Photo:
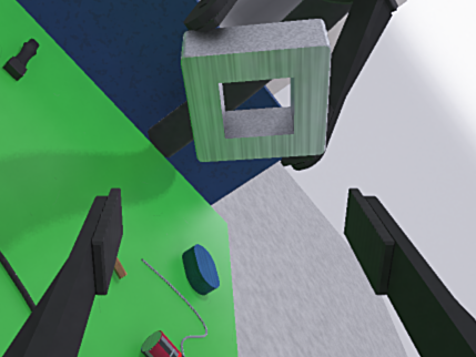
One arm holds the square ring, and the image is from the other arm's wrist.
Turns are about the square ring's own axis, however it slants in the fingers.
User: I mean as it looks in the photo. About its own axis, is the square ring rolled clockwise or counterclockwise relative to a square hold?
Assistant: Clockwise
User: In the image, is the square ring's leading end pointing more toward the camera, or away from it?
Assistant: Toward
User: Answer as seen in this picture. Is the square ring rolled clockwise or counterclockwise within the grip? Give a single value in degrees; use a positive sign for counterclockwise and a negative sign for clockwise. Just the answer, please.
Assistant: -31
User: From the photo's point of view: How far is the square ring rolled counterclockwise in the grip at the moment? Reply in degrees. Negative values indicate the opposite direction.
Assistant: -31
